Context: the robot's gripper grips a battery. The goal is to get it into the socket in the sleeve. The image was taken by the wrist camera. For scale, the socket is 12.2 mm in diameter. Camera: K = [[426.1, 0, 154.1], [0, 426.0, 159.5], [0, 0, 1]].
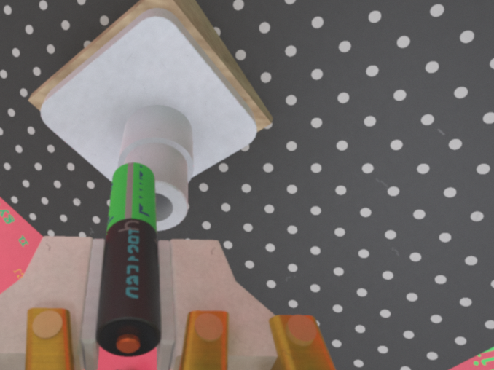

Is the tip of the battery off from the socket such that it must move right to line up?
Yes
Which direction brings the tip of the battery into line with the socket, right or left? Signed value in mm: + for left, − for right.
-5.8
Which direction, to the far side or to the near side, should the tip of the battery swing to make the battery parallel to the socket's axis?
Near side
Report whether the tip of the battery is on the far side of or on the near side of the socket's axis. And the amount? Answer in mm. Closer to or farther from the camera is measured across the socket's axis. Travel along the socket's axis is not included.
Near side, 20.0 mm
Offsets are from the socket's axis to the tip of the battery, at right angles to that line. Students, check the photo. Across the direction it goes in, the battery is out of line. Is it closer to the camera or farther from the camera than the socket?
Closer
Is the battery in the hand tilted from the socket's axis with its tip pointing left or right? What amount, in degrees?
Left, 4°
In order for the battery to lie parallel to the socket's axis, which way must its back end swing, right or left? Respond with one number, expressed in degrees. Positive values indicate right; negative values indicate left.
-4
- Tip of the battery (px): (133, 179)
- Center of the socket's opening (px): (152, 207)
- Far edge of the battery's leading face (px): (132, 195)
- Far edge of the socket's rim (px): (150, 221)
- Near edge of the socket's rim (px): (154, 192)
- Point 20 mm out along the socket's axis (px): (148, 262)
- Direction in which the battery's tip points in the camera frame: [-0.02, -0.55, 0.84]
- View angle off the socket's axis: 45°
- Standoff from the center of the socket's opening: 11.0 mm
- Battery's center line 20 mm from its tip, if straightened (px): (125, 241)
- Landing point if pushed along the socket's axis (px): (137, 152)
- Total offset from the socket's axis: 20.9 mm
